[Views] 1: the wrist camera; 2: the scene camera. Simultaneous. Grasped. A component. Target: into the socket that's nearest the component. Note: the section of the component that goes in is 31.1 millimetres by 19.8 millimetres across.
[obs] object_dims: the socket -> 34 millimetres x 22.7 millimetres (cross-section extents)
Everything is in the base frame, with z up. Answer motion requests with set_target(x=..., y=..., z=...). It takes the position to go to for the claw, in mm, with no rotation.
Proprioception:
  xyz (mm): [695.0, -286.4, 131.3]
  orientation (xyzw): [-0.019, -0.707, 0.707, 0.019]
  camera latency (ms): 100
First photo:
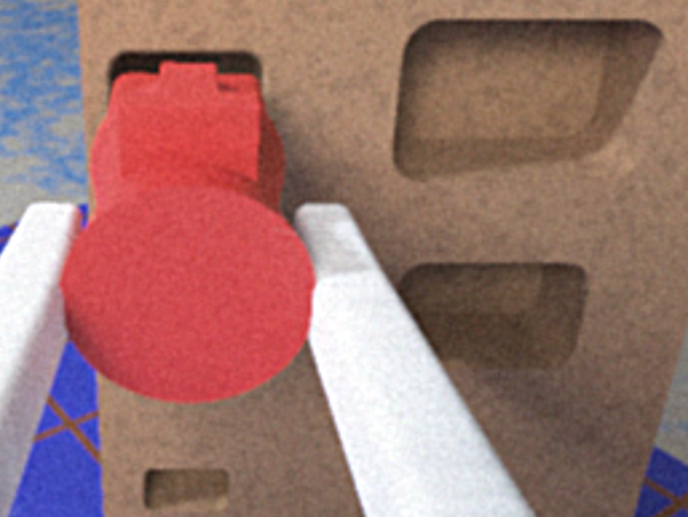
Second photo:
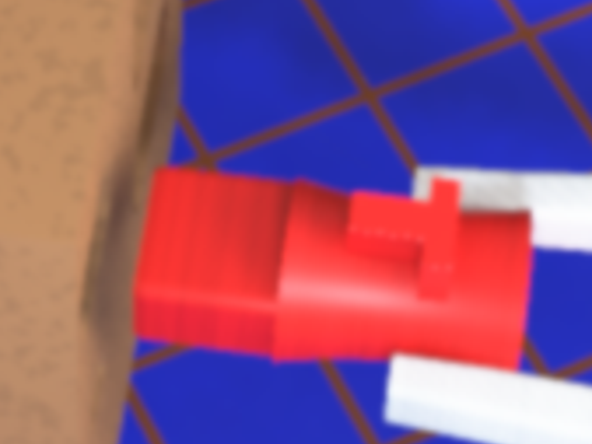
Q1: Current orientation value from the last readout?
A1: [-0.019, -0.707, 0.707, 0.019]
